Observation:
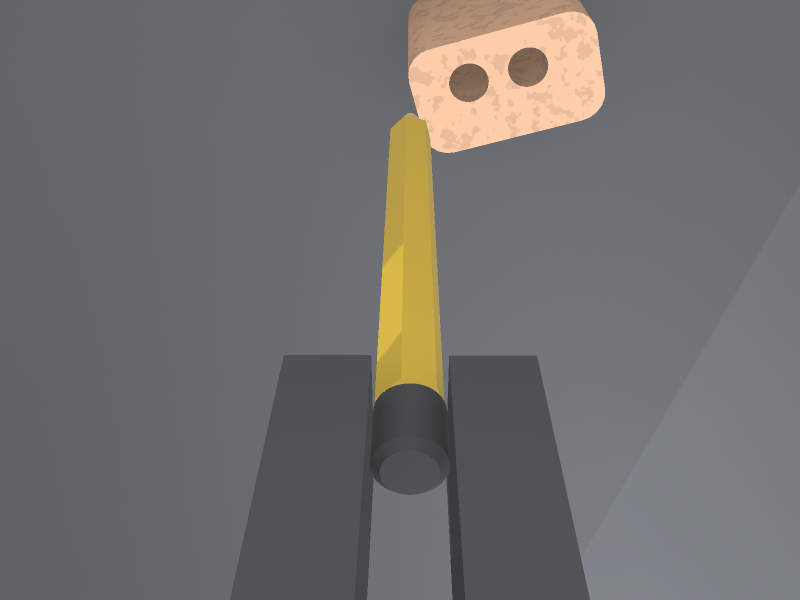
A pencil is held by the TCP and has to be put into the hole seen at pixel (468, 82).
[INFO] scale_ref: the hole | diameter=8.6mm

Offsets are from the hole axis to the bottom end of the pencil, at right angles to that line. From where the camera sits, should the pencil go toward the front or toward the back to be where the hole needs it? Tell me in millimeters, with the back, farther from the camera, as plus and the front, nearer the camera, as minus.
-1.3 mm
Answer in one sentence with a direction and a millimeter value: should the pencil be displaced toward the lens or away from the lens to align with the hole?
It should be displaced 1.3 mm toward the lens.
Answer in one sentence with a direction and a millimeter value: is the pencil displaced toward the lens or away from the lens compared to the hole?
It is displaced 1.3 mm away from the lens.
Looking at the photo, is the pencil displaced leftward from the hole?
Yes
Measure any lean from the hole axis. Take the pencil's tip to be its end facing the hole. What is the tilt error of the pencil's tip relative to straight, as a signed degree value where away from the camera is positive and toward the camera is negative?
+2°
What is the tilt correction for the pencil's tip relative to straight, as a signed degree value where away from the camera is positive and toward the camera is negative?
-2°
